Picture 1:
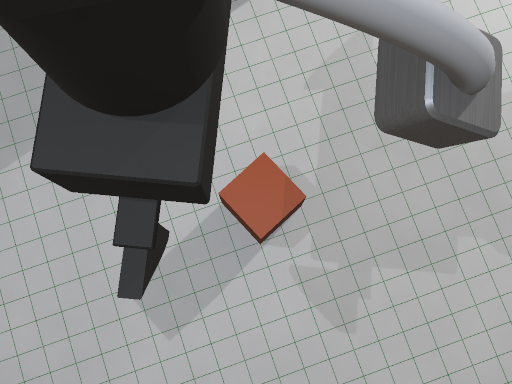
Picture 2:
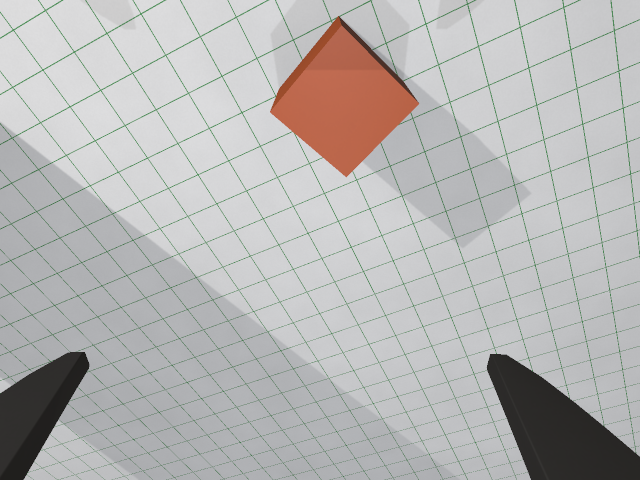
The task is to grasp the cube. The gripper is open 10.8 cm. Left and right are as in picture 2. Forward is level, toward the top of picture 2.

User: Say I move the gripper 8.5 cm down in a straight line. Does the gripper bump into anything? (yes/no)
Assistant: no
